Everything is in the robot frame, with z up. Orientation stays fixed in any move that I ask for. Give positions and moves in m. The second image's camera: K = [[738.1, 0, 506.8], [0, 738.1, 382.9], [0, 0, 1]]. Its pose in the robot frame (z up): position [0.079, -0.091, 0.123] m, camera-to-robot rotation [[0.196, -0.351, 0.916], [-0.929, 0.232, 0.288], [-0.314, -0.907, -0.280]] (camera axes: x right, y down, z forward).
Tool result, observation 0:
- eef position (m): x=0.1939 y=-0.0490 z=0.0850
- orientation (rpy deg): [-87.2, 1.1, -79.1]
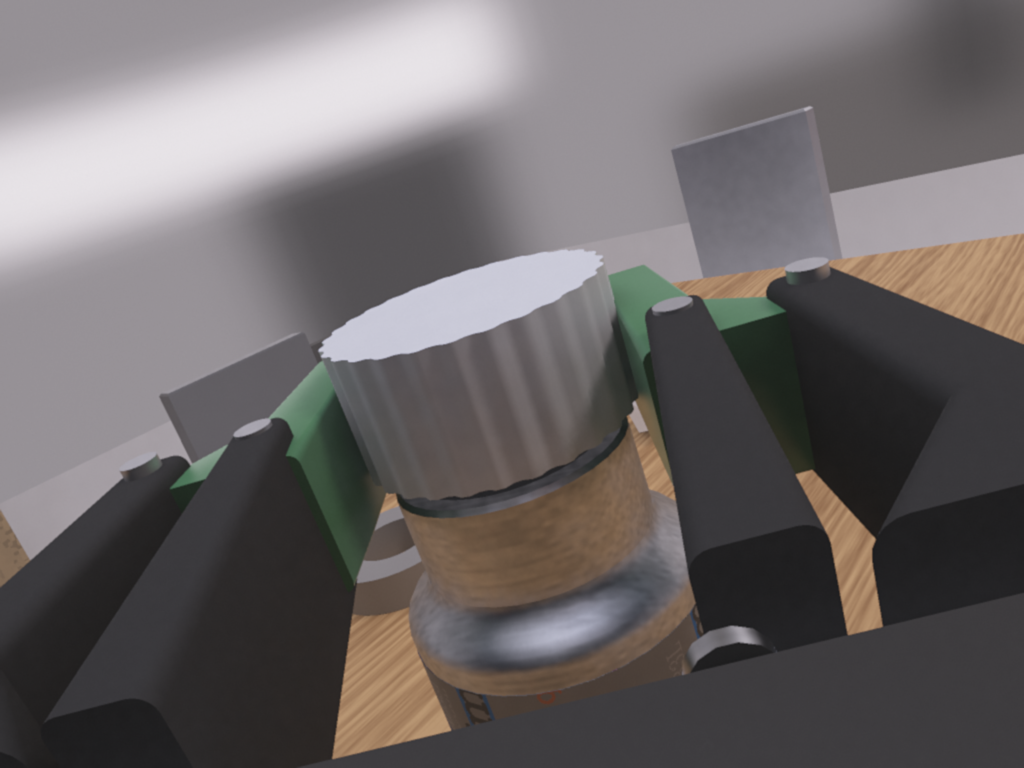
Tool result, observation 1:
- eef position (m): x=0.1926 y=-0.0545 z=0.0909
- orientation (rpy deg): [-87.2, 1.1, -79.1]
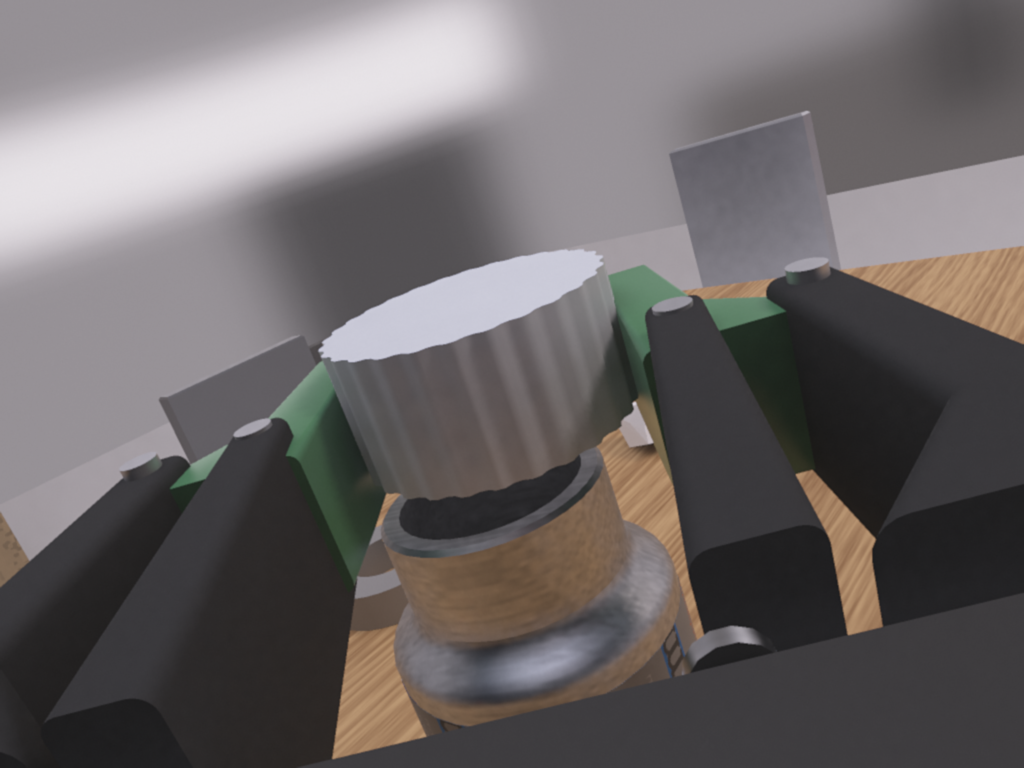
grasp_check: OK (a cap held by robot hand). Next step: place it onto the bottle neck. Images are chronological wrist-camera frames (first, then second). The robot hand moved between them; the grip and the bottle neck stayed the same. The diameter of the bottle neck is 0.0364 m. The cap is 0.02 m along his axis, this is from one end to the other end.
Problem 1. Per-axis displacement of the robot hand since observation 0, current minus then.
x=-0.0013 y=-0.0055 z=0.0059
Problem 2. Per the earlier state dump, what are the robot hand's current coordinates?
x=0.1926 y=-0.0545 z=0.0909
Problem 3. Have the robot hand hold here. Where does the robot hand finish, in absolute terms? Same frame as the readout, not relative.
x=0.1926 y=-0.0545 z=0.0909
